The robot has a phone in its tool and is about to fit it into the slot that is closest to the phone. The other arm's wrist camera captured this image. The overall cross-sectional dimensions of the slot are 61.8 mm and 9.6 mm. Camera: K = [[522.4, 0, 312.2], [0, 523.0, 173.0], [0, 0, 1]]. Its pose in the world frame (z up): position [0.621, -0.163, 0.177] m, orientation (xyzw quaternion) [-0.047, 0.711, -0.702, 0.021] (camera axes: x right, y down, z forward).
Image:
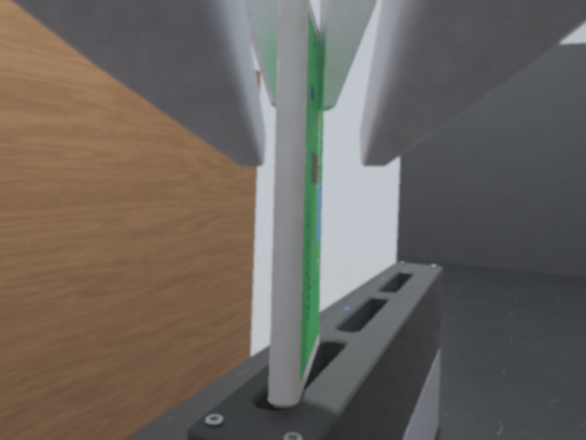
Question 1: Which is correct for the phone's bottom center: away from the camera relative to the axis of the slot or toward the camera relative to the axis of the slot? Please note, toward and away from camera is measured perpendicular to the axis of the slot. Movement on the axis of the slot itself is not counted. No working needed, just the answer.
Toward
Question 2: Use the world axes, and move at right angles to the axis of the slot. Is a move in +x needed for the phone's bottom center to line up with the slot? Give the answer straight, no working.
No
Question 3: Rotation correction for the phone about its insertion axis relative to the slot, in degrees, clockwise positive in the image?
+14
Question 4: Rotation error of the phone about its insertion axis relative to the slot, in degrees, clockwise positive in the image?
-14
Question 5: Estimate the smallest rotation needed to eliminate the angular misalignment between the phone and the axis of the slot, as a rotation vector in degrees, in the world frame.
[-3, -1, 0]
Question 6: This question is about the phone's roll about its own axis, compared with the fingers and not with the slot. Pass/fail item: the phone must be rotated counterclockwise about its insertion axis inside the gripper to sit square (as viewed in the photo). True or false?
True
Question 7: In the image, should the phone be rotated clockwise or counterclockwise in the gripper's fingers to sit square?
counterclockwise
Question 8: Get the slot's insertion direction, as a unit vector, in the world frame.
[0.00, 0.00, -1.00]
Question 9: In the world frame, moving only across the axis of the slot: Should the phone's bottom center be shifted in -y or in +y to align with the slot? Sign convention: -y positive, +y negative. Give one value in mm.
6.7
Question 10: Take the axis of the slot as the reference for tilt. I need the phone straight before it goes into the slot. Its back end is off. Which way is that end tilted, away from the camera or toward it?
Away from the camera.
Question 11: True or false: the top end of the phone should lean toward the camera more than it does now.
True
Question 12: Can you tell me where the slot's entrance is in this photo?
(306, 367)
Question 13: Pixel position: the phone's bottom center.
(297, 370)
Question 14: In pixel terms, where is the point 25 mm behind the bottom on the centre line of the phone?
(299, 289)
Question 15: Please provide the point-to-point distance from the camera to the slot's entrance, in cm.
18.1 cm
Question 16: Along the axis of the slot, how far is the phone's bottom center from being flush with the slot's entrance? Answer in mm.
1.7 mm
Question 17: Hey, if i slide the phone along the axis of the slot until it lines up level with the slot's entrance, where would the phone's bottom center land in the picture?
(297, 375)
